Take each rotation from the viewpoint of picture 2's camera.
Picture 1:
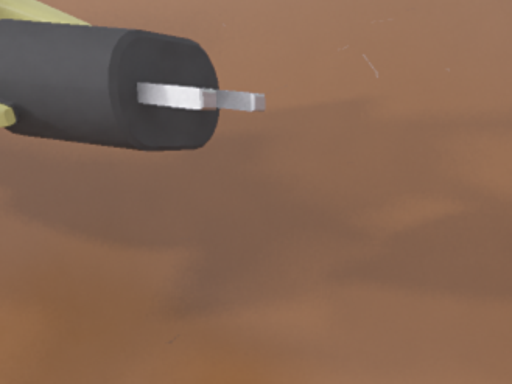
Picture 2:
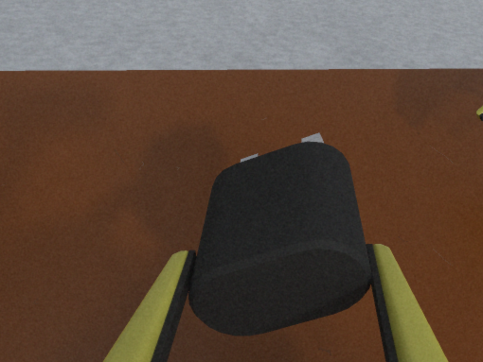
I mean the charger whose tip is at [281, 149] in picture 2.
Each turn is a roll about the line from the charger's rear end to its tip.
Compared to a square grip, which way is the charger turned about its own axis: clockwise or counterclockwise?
Counterclockwise

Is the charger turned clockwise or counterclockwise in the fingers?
Counterclockwise
